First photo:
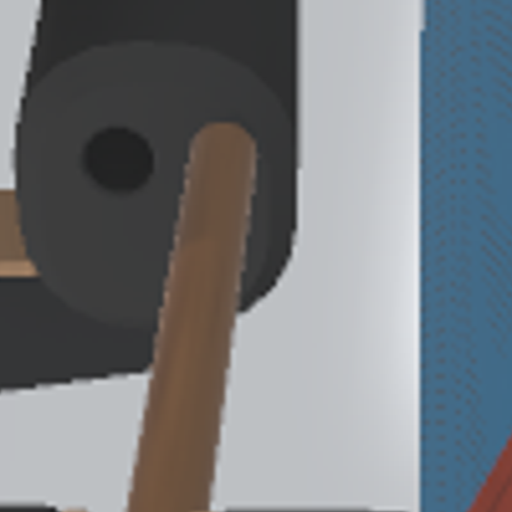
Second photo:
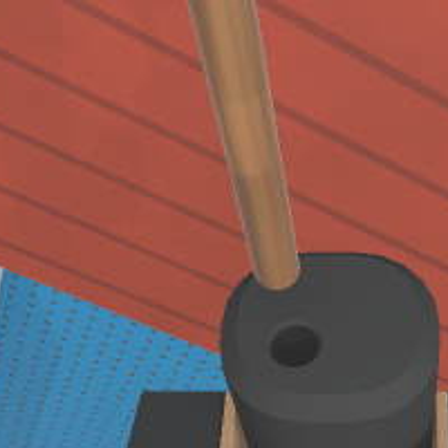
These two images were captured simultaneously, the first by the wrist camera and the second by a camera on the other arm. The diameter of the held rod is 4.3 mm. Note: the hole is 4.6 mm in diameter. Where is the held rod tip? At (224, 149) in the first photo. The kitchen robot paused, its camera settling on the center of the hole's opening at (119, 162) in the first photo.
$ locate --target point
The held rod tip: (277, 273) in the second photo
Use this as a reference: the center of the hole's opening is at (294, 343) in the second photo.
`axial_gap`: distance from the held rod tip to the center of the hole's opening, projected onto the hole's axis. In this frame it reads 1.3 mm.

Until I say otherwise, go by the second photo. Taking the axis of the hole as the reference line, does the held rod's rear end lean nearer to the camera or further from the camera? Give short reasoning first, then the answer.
If it were straight, the held rod would be seen about 37° from end-on
It's seen about 34° from end-on
Its rear end leans 37 - 34 = 3° nearer to the camera, so its tip points further from the camera
Final answer: Nearer
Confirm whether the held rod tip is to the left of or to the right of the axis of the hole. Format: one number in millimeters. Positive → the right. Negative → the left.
-0.3
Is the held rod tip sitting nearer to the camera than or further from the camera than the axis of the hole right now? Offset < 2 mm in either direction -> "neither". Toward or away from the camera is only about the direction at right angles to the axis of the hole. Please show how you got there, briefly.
The second photo: tip at (277, 273), hole at (294, 343)
The first photo: tip at (224, 149), hole at (119, 162)
Let g be the gap along the axis, d the offset away from the second photo's camera, and s the offset to the right in the second photo
s ≈ -0.3 mm
In the second photo it looks 6.7 mm out along the axis: 0.55 g + 0.84 d = 6.7
In the first photo it looks -1.8 mm out along the axis: 0.47 g - 0.3 d + 0.83 s = -1.8
Solving: g = 1.3 mm, d = 7.1 mm
Final answer: Further
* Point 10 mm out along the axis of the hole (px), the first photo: (109, 239)
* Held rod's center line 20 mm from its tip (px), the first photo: (199, 312)
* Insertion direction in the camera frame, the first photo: [0.00, -0.70, 0.71]
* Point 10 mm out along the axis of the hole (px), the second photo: (282, 277)
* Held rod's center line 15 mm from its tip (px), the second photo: (255, 164)
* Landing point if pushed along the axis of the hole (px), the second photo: (279, 281)
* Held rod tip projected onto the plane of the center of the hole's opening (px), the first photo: (225, 140)
